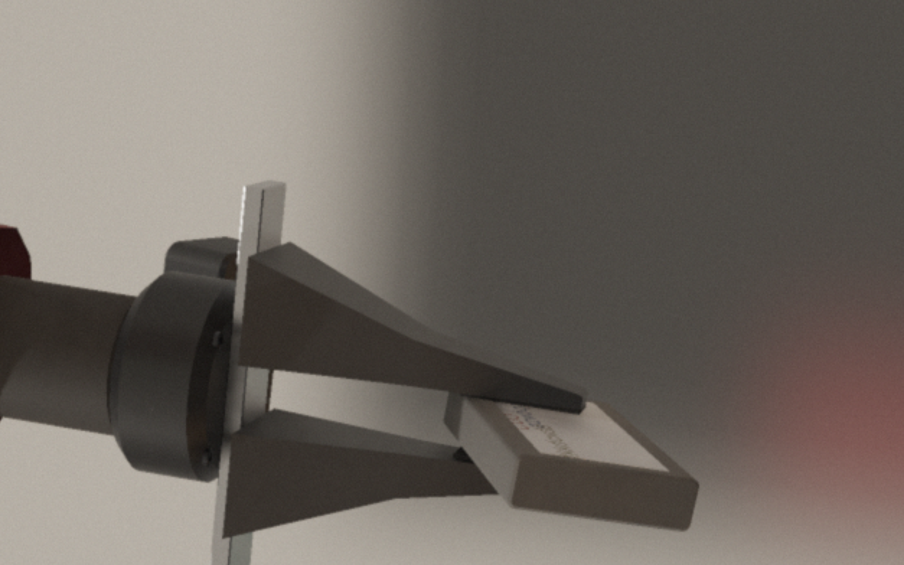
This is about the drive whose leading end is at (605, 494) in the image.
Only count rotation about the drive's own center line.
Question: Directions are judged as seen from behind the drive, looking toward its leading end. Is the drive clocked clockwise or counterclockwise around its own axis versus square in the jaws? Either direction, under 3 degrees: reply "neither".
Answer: Counterclockwise
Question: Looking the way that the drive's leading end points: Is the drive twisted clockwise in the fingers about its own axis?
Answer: No
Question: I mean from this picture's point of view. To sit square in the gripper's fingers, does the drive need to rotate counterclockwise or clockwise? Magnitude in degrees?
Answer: Counterclockwise, 5 degrees
